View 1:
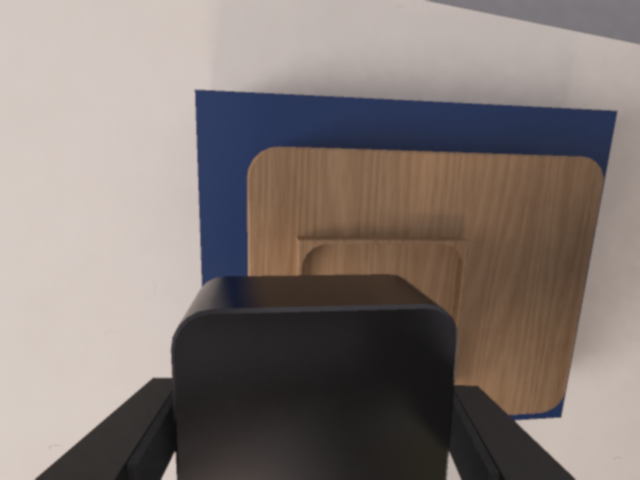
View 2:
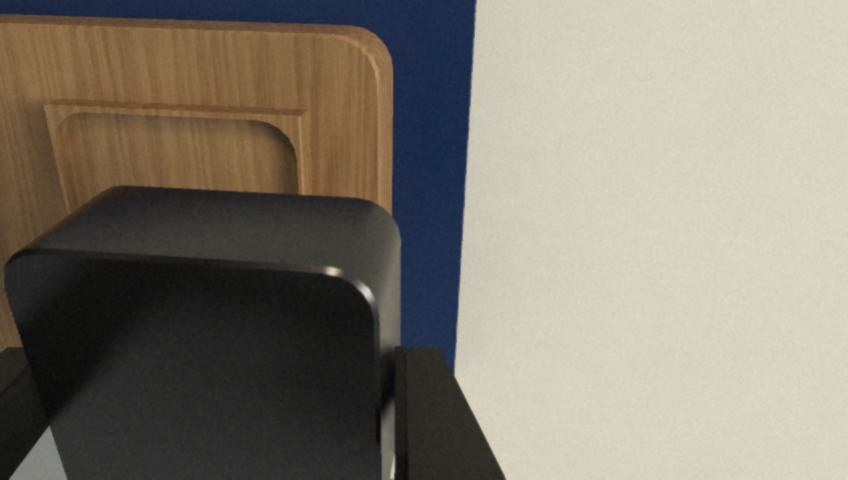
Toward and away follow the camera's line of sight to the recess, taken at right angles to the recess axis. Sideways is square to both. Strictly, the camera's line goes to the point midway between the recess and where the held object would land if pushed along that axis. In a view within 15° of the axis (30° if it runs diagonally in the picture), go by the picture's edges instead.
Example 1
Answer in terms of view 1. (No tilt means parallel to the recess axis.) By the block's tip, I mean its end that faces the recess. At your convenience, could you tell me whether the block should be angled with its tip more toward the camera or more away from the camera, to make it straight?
Toward
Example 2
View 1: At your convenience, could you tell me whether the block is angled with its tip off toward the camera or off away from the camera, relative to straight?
Away
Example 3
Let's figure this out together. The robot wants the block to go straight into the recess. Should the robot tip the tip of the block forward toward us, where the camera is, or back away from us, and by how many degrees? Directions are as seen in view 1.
Forward toward us, 3 degrees.
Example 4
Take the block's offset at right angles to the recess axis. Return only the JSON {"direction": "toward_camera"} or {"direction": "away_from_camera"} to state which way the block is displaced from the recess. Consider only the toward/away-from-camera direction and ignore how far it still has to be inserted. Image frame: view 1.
{"direction": "toward_camera"}
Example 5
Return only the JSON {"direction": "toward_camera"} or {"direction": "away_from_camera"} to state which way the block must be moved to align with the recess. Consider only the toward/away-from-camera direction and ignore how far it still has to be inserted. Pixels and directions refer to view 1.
{"direction": "away_from_camera"}
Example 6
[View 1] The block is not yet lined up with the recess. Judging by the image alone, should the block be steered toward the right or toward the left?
Toward the right
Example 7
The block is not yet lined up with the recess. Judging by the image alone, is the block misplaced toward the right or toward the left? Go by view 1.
Toward the left
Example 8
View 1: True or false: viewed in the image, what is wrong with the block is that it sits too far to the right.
False
